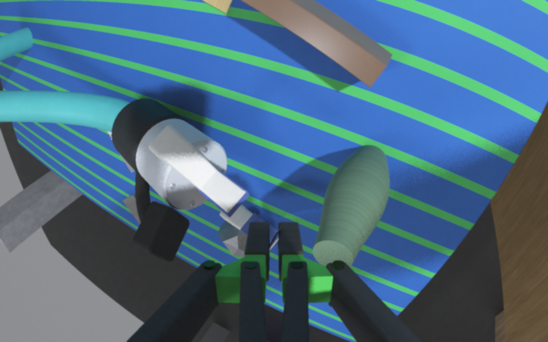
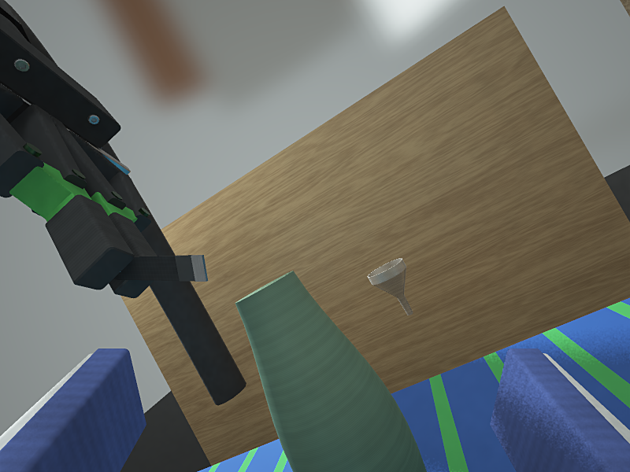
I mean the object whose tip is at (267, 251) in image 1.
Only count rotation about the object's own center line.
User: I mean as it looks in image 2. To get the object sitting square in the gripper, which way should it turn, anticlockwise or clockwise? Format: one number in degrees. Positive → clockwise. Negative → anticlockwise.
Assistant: +31
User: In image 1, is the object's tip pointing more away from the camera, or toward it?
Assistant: away
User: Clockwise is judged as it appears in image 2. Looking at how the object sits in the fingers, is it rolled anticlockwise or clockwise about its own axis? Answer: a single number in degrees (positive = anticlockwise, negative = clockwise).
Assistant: +31
